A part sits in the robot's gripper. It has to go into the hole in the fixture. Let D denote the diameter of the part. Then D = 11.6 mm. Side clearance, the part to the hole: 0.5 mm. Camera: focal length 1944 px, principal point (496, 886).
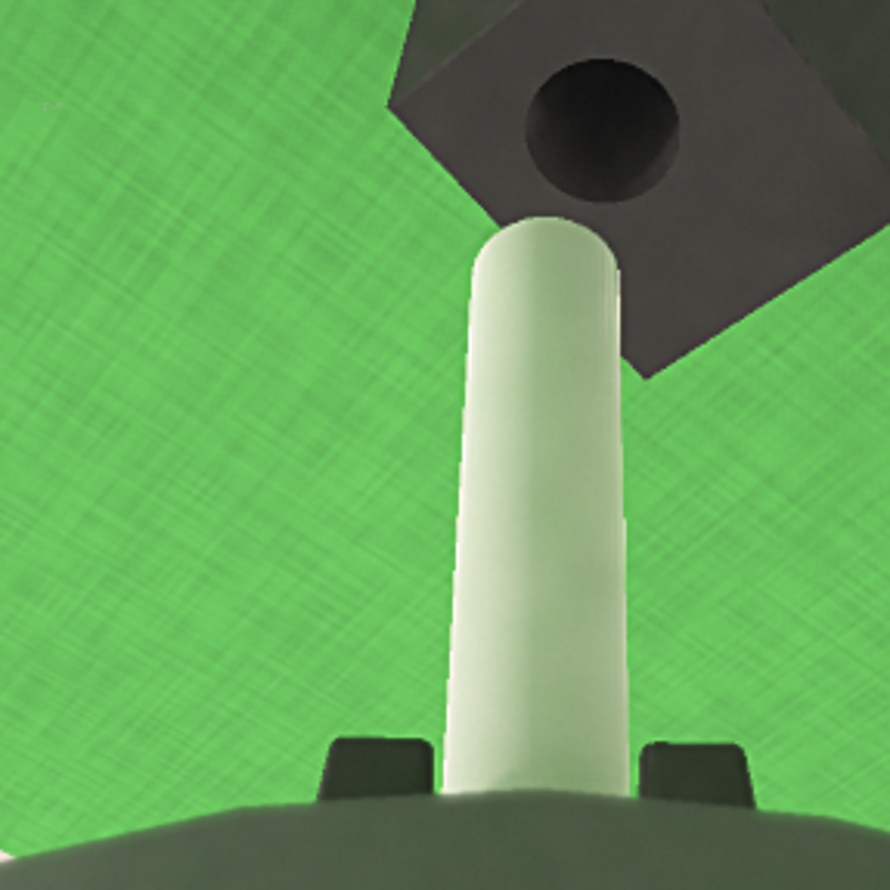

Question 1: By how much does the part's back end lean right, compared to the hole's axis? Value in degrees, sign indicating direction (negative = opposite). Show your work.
Leading end at (545, 275)
50 mm back along its center line: (537, 746)
If it were straight, that would be at (469, 738)
The difference has a component of 68.4 px right
At about 15.85 px/mm, that's 68.4 / 15.85 = 4.3 mm
Its back end leans asin(4.3 / 50) = 5° that way, so its leading end points left
=> +5
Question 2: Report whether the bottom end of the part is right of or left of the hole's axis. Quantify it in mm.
2.8 mm left
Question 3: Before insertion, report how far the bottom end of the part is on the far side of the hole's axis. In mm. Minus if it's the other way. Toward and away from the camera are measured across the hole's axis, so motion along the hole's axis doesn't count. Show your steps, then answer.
Leading end at (545, 275), hole at (602, 133)
Gap along the axis ≈ 12.9 mm
Pushed straight in, it lands at (560, 184)
Its miss has a component of 57.4 px away from the camera
Scale that way ≈ 11.15 px/mm
Offset = 57.4 / 11.15 = 5.1 mm
=> +5.1
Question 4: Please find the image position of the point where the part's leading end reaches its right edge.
(610, 282)
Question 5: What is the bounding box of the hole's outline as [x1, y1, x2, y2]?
[525, 58, 680, 203]
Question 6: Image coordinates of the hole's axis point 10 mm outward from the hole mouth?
(592, 202)
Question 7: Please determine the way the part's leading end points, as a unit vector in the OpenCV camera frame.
[0.03, -0.79, 0.61]
